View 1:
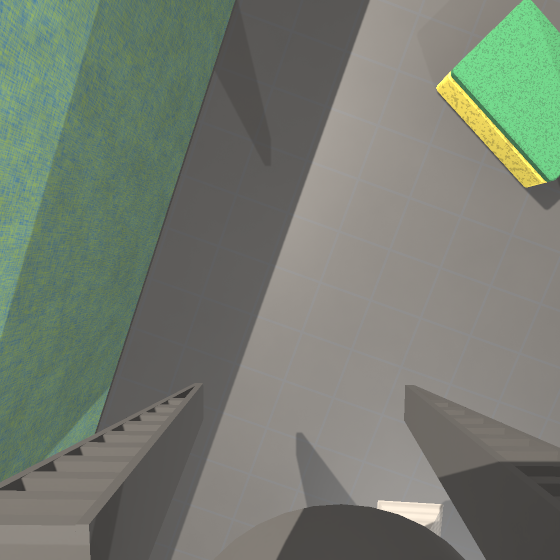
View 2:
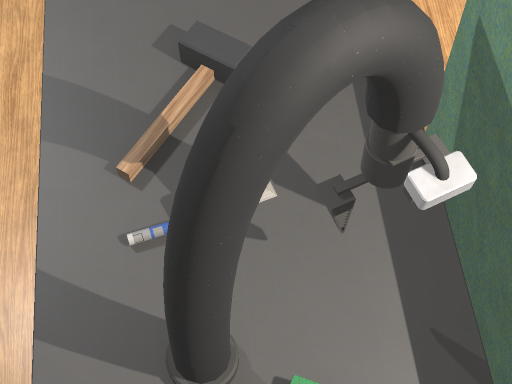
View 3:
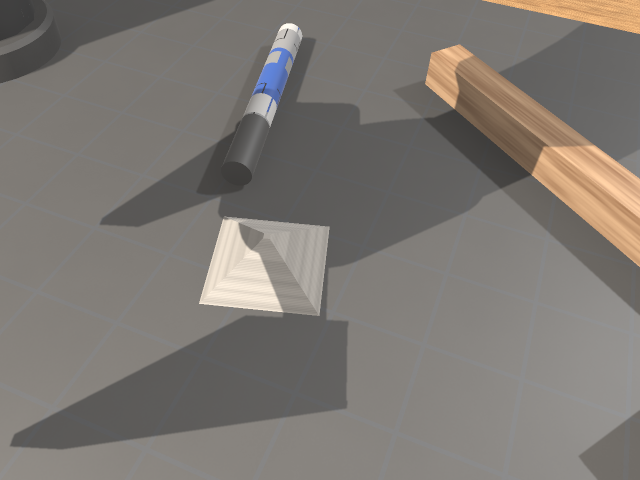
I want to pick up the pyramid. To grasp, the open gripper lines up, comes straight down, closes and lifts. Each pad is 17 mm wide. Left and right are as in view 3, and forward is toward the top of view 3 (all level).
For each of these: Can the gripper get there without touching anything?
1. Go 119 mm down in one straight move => No
